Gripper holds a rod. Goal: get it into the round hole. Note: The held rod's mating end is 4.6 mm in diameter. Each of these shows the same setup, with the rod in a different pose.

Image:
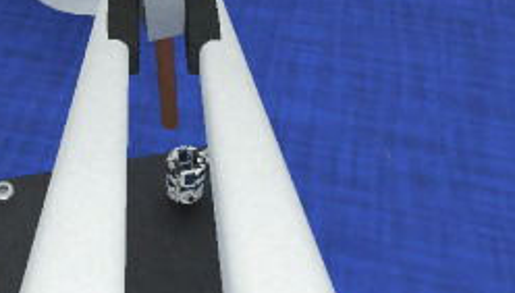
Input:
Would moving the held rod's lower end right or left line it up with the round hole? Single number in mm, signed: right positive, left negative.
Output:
+5.0
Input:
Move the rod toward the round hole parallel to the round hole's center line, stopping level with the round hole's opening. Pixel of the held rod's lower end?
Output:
(168, 159)
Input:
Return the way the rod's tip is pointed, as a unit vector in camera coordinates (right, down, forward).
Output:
[0.06, 0.66, 0.75]

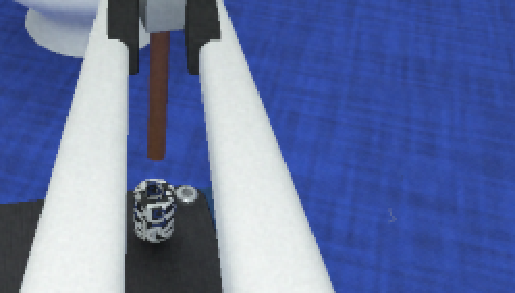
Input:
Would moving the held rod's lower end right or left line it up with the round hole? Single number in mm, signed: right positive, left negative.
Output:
0.0
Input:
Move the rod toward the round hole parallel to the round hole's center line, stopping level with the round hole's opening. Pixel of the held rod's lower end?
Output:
(155, 182)
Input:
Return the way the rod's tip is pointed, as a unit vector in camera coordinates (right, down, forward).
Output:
[-0.02, 0.84, 0.54]
